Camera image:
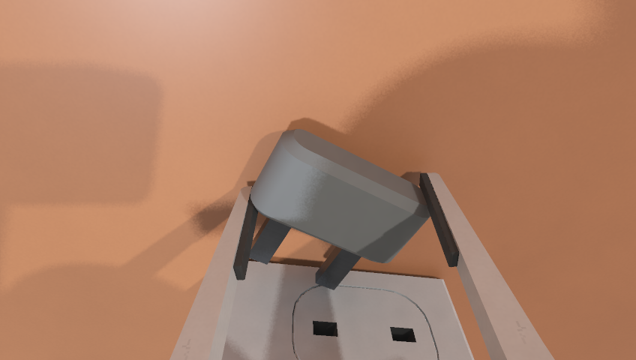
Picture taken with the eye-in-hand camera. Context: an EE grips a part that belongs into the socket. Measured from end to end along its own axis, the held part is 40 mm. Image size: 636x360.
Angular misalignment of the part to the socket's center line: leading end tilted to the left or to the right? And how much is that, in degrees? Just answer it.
19° left
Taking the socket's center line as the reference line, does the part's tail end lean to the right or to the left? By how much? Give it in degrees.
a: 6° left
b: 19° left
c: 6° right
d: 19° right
d
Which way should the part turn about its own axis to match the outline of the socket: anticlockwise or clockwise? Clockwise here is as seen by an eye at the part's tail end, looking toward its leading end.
Anticlockwise
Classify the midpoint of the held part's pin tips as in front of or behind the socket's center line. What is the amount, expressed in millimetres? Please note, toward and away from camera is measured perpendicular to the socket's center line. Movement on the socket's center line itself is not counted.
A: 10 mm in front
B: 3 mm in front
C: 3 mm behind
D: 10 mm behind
D
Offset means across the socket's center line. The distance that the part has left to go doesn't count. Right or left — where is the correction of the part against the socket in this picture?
Right
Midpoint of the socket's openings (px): (364, 331)
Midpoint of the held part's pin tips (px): (291, 270)
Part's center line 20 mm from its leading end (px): (324, 223)
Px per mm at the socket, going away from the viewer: 3.0
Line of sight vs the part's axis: 49°
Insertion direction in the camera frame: [-0.17, 0.82, 0.54]
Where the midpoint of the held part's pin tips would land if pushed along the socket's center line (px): (289, 281)
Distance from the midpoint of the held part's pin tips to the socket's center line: 26 mm
